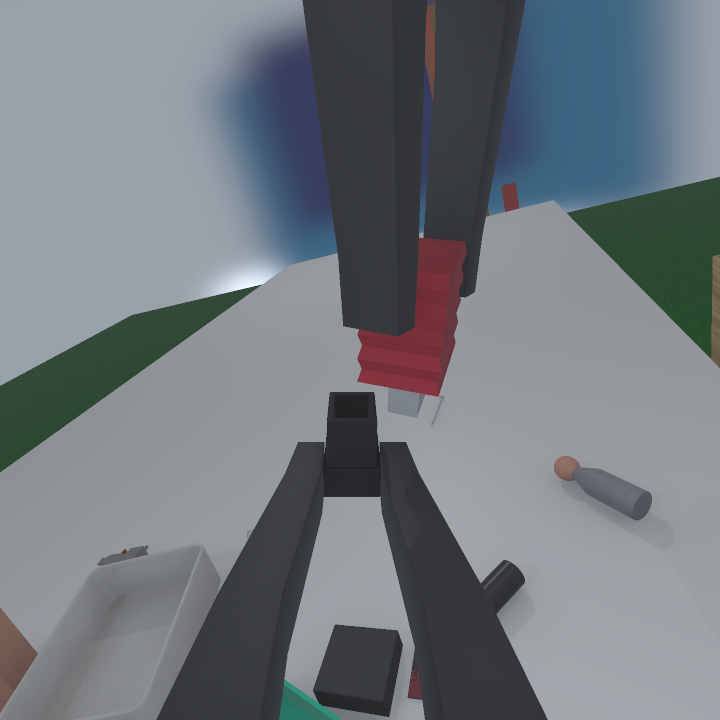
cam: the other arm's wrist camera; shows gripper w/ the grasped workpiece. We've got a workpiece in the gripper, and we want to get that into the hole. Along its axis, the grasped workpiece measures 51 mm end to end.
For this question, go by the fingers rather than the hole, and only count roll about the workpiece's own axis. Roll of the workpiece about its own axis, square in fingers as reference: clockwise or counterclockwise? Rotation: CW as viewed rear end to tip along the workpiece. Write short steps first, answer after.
Across its tip, its midline runs from (393, 401) to (420, 406)
Square in the fingers, that would run from (394, 399) to (419, 408)
So it's rolled about 14° counterclockwise
=> counterclockwise

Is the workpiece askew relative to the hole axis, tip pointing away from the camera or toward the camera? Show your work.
Tip at (406, 403)
20 mm back along its center line: (410, 350)
If it were straight, that would be at (410, 347)
The difference has a component of 2.6 px toward the camera
At about 1.24 px/mm, that's 2.6 / 1.24 = 2.1 mm
Its rear end leans asin(2.1 / 20) = 6° that way, so its tip points away from the camera
=> away

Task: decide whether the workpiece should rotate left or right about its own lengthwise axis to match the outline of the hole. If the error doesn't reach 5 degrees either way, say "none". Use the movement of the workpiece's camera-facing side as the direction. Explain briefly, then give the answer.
Across its tip, its midline runs from (393, 401) to (420, 406)
Matched to the hole, that would run from (393, 403) to (420, 403)
So it's rolled about 19° left
=> right

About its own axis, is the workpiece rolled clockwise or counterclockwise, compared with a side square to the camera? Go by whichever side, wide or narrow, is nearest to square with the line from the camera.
clockwise

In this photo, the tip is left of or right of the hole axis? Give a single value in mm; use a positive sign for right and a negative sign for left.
18.1

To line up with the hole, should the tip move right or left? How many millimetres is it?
18.1 mm left

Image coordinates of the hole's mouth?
(352, 405)

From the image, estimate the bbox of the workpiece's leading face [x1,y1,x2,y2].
[388, 390, 424, 417]

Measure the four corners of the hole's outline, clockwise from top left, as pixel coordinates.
(335, 394), (368, 394), (370, 417), (333, 417)

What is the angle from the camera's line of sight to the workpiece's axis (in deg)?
55

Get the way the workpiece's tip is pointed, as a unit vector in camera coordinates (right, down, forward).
[0.00, 0.87, 0.49]

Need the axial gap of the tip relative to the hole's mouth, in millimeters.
1.2

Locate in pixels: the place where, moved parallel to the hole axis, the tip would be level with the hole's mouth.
(406, 406)
